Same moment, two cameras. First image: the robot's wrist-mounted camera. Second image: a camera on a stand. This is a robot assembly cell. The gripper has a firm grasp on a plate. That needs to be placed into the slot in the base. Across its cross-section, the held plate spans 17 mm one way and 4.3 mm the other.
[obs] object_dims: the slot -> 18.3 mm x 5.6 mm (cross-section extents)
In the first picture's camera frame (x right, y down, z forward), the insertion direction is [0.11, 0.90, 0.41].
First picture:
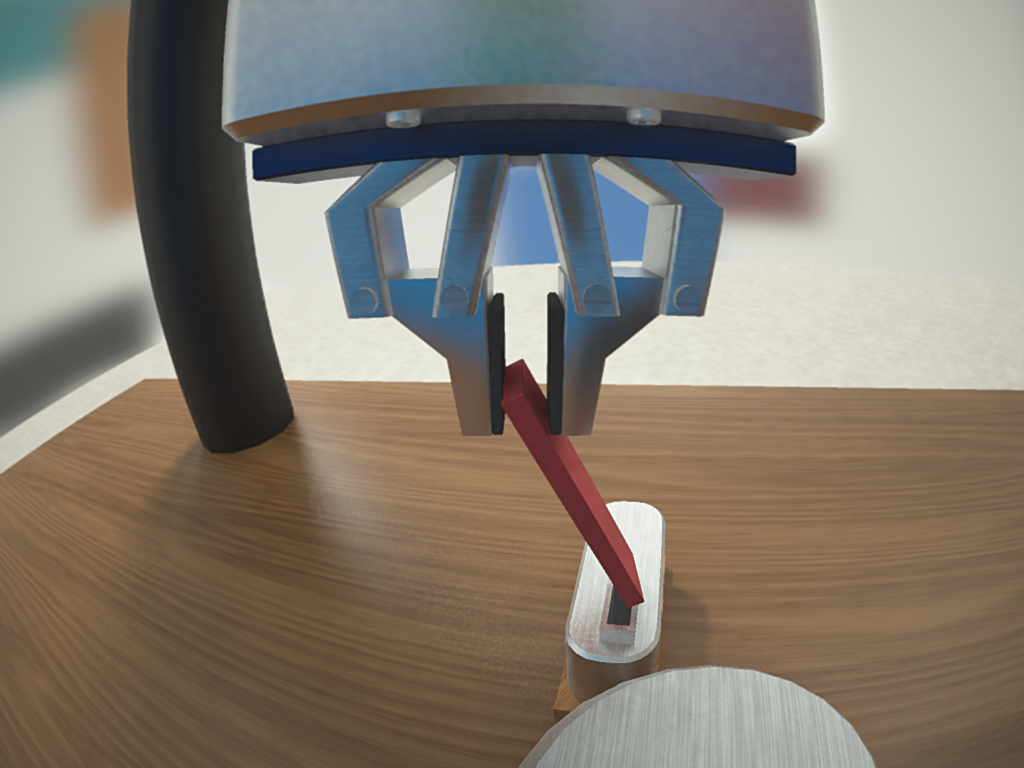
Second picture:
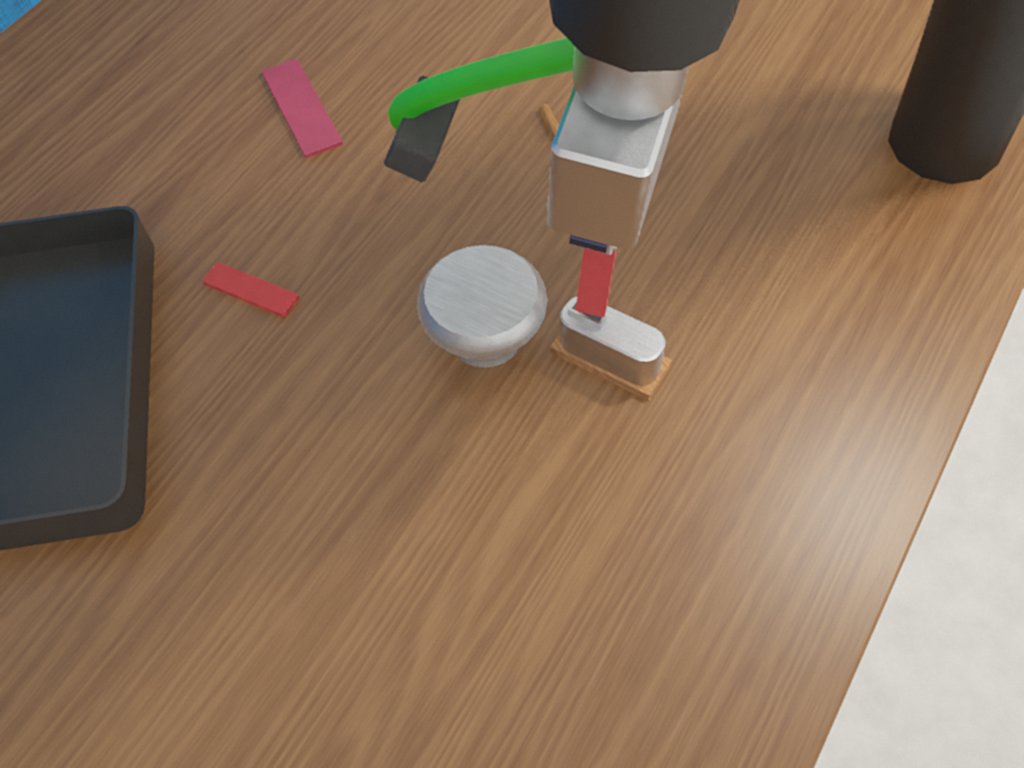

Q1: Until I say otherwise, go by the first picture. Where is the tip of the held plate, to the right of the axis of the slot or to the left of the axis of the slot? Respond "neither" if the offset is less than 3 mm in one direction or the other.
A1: neither

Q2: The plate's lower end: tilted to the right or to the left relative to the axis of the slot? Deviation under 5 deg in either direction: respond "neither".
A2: right

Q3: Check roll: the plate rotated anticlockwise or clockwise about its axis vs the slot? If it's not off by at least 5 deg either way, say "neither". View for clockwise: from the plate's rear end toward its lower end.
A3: anticlockwise

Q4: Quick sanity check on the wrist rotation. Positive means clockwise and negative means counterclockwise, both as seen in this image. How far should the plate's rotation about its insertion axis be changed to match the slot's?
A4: 14°

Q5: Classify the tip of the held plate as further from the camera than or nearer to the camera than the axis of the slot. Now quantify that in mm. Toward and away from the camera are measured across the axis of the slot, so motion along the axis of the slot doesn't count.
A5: 2.7 mm further

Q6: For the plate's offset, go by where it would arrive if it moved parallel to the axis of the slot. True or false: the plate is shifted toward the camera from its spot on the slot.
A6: False
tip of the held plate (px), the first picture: [631, 580]
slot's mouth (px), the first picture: [622, 596]
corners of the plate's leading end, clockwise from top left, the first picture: [618, 560], [633, 554], [644, 602], [628, 608]
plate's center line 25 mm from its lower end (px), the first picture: [592, 515]
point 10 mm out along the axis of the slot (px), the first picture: [623, 570]
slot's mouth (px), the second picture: [587, 311]
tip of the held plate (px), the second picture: [590, 312]
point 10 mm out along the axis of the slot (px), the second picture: [588, 301]
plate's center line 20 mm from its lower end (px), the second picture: [595, 282]
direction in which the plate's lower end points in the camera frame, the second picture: [-0.08, 0.79, 0.60]
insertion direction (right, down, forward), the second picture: [0.04, 0.52, 0.85]
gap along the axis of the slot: 3.5 mm
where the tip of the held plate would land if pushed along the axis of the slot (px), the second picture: [590, 315]
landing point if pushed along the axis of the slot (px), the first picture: [630, 589]
